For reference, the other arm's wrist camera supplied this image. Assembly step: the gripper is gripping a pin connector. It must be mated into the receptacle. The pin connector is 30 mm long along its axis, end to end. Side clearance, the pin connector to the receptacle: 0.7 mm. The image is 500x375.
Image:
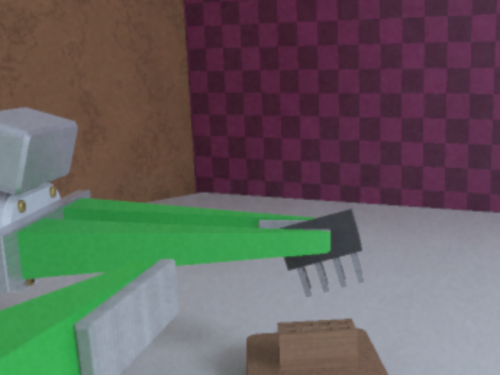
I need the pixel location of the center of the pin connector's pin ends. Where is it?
[334, 284]
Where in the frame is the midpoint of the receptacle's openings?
[316, 326]
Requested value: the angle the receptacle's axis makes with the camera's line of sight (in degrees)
72°
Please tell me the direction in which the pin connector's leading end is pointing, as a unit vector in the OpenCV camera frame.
[0.23, 0.88, 0.42]
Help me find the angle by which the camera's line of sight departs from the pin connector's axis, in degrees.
66°
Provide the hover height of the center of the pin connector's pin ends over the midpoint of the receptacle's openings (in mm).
18.7 mm
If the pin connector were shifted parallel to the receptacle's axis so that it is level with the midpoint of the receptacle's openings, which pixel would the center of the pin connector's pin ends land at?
[335, 324]
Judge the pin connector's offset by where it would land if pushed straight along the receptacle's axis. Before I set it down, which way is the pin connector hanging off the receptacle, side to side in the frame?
Right
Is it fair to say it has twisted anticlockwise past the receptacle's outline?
No
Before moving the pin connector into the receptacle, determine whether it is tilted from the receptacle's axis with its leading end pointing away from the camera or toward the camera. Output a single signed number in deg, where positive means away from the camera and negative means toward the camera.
10
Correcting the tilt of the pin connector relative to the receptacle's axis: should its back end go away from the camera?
Yes
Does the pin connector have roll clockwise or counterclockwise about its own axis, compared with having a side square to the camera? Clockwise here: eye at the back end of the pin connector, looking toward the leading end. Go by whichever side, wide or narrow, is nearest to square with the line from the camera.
Clockwise
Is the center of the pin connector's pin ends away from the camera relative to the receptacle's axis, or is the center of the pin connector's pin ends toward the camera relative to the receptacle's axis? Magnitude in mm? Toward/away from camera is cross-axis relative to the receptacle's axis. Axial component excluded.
Away, 2.2 mm
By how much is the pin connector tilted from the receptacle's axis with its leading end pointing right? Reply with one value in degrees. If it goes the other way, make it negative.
15
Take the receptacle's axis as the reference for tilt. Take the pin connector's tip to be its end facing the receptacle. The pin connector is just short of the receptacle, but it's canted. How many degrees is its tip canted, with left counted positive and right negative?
-15°
